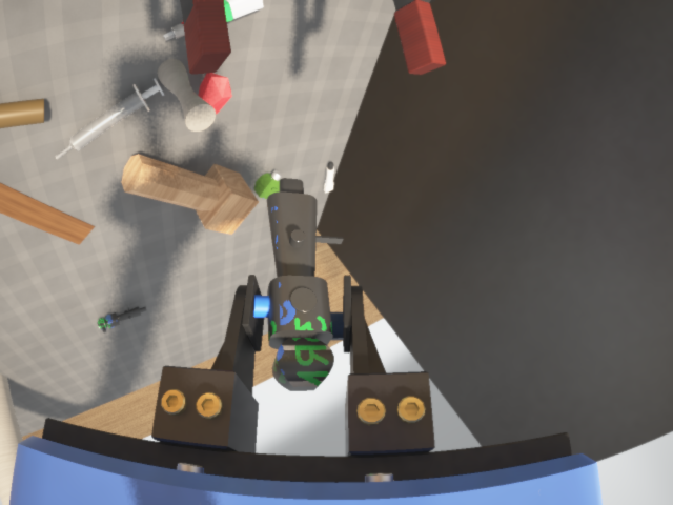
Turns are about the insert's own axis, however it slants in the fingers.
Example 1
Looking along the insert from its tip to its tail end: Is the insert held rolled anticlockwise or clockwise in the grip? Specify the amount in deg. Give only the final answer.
15° anticlockwise
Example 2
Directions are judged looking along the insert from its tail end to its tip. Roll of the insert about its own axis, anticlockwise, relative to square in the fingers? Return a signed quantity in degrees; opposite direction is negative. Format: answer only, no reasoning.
-15
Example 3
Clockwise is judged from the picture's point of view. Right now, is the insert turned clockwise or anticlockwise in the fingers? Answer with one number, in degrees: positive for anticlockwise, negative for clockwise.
-15
